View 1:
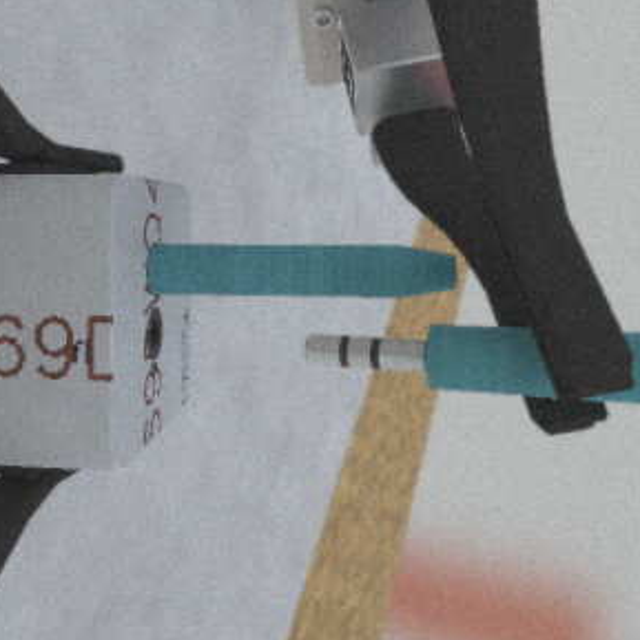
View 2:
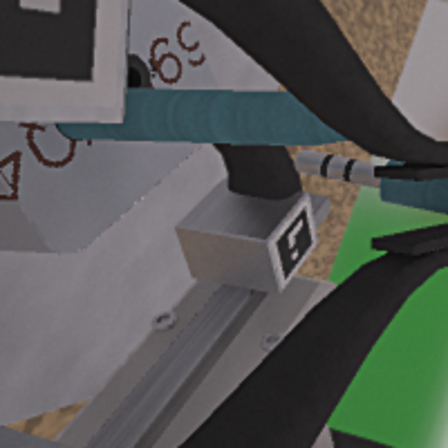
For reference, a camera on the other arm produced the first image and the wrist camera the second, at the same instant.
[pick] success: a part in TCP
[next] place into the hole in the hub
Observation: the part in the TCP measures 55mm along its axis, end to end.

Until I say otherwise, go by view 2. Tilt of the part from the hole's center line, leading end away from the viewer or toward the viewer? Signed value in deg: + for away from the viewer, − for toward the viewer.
-6
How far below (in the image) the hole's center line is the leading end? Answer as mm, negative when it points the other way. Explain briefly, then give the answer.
Leading end at x=299, y=160, hole at x=129, y=79
Gap along the axis ≈ 22.4 mm
Pushed straight in, it lands at x=164, y=155
Its miss has a component of 75.3 px toward the bottom of the picture
Scale that way ≈ 6.69 px/mm
Offset = 75.3 / 6.69 = 11.3 mm
=> 11.3
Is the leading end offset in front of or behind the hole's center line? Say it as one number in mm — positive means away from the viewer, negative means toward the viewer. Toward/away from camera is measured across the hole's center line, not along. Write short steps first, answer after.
View 2: leading end at x=299, y=160, hole at x=129, y=79
View 1: leading end at x=307, y=349, hole at x=154, y=333
Let g be the gap along the axis, d the offset away from view 2's camera, and s the offset downward in view 2
s ≈ 11.3 mm
In view 2 it looks 20.3 mm out along the axis: 0.72 g + 0.69 d - 0.04 s = 20.3
In view 1 it looks 17.5 mm out along the axis: 0.96 g - 0.12 d - 0.27 s = 17.5
Solving: g = 22.3 mm, d = 6.8 mm
=> 6.8
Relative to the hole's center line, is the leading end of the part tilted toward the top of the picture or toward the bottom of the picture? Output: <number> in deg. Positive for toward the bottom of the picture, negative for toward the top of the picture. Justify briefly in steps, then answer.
Leading end at x=299, y=160
20 mm back along its center line: x=429, y=186
If it were straight, that would be at x=426, y=164
The difference has a component of 23.5 px toward the bottom of the picture
At about 6.77 px/mm, that's 23.5 / 6.77 = 3.5 mm
Its back end leans asin(3.5 / 20) = 10° that way, so its leading end points toward the top of the picture
=> -10
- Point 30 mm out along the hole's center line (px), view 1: x=372, y=338
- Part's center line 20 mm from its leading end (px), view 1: x=487, y=359
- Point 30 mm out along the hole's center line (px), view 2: x=323, y=82
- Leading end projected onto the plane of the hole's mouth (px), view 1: x=121, y=344
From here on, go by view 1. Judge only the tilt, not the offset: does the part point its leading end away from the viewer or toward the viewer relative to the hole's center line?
Away
